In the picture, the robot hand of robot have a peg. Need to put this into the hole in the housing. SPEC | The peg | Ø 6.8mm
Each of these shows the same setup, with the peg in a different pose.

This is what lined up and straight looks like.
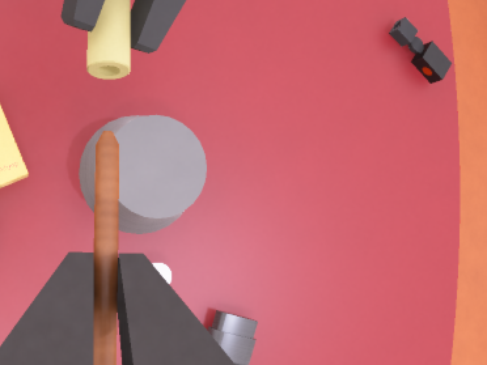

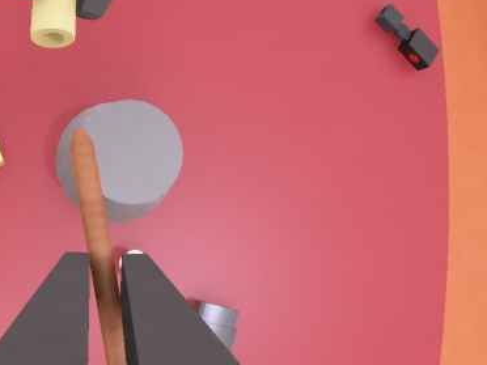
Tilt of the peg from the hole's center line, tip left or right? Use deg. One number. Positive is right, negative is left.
-11

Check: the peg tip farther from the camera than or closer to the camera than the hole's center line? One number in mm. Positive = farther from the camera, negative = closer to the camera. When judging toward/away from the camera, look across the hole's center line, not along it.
2

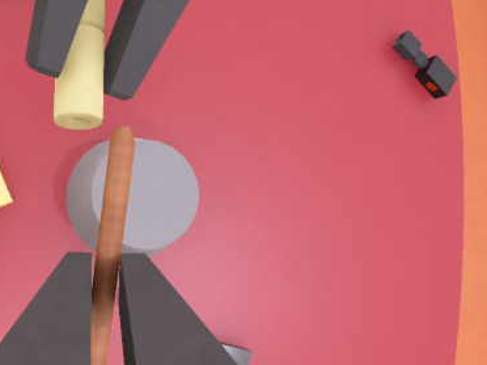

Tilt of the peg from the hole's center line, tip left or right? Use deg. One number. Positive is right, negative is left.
6

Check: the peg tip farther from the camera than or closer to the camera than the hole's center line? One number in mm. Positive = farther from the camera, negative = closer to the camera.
1

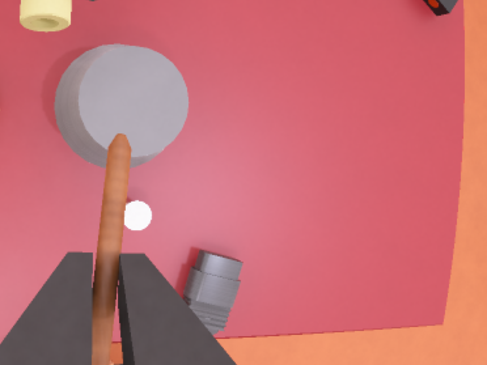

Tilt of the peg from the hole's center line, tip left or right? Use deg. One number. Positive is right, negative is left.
5

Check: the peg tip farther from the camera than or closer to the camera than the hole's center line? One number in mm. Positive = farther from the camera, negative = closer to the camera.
26

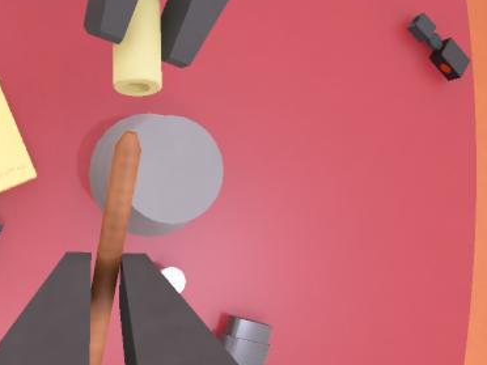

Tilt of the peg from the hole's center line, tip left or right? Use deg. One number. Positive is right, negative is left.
9

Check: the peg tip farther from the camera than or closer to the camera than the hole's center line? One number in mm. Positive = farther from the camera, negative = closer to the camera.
-9

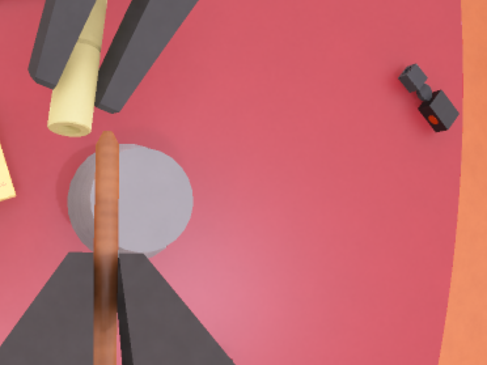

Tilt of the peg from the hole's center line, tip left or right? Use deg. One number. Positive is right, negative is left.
-5

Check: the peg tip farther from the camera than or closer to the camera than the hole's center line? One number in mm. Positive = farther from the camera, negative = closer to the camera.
-5
